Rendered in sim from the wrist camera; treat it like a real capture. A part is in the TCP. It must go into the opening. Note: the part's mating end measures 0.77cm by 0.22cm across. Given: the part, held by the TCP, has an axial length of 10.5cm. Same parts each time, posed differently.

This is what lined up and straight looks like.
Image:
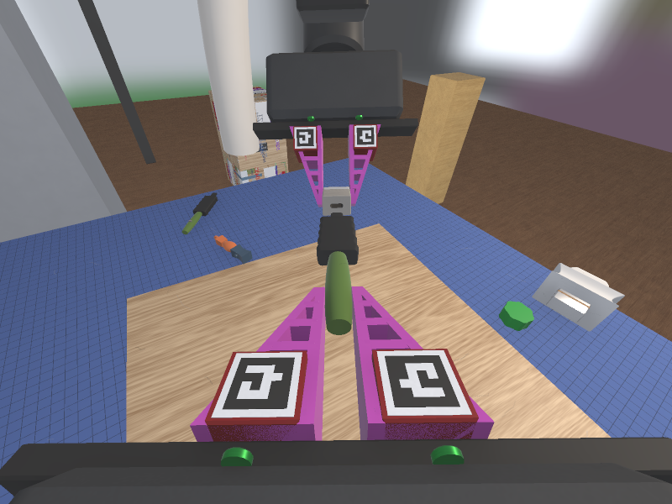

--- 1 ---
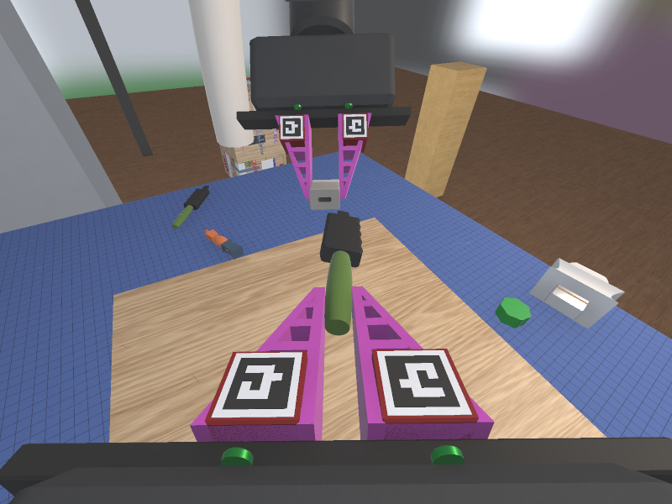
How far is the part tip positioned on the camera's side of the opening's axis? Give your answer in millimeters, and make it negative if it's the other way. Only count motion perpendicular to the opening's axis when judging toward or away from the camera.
-5.4

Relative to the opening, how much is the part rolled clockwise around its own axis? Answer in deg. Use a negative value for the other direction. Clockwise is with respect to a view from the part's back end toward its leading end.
11.6

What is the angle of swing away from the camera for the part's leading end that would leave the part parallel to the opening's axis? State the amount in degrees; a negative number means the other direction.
-0.8

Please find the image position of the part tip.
(343, 212)

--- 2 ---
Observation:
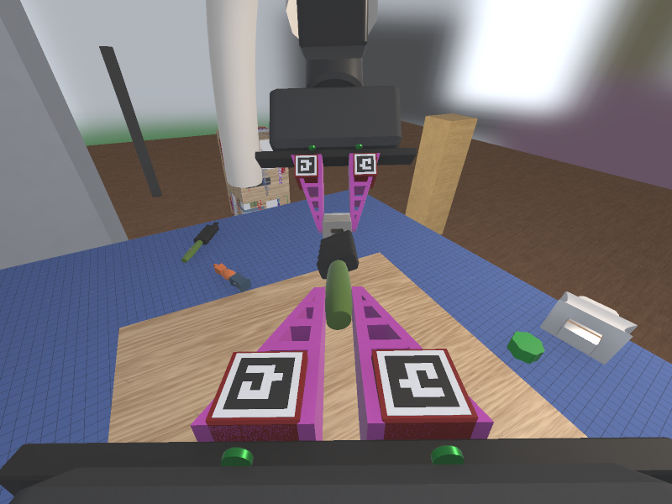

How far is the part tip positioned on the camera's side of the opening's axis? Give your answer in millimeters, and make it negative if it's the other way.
0.0

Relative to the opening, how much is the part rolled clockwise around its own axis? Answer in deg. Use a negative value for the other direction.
-18.5

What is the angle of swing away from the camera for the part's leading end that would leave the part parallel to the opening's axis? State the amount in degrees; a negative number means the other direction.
-2.5

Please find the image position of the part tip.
(337, 234)

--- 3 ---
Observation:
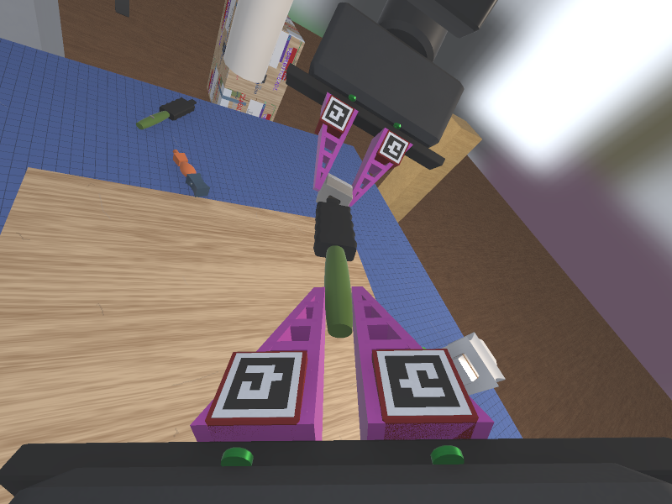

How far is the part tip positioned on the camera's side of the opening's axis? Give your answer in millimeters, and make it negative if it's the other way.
1.2

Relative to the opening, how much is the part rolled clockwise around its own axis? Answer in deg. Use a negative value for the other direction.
-16.1

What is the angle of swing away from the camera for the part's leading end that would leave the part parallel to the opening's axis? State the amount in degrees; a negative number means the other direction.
1.7

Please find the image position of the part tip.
(332, 199)

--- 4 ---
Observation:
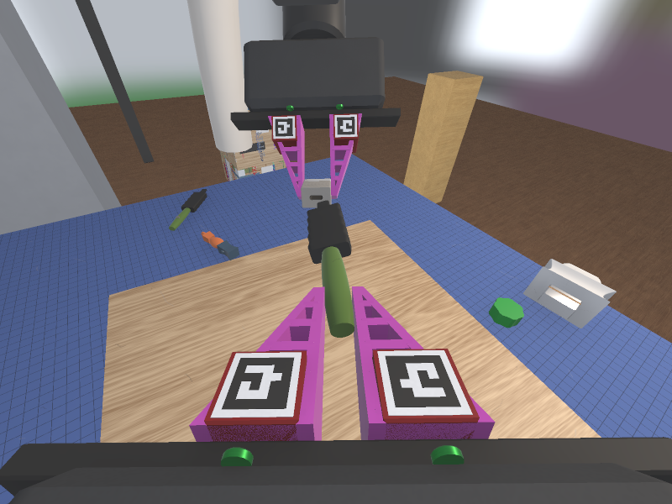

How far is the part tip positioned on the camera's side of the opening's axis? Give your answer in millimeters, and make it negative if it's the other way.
2.0

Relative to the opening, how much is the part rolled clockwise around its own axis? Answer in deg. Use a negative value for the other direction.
-12.2

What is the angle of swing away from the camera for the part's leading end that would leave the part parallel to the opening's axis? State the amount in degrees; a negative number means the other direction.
4.0

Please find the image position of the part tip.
(322, 202)
